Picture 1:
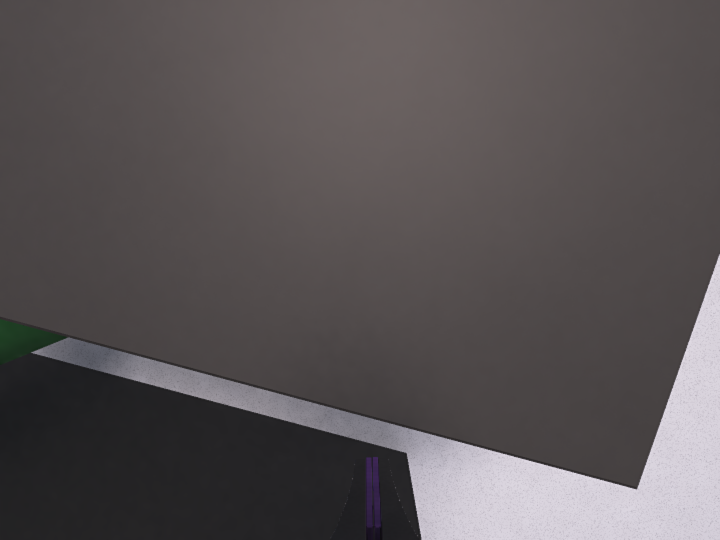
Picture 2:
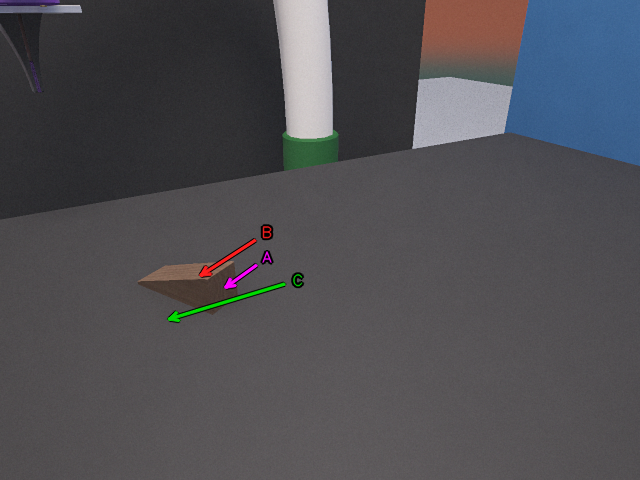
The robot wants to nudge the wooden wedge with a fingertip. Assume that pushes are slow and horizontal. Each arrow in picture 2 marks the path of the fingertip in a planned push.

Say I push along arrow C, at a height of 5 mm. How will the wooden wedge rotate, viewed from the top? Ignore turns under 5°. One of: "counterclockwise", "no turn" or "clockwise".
clockwise
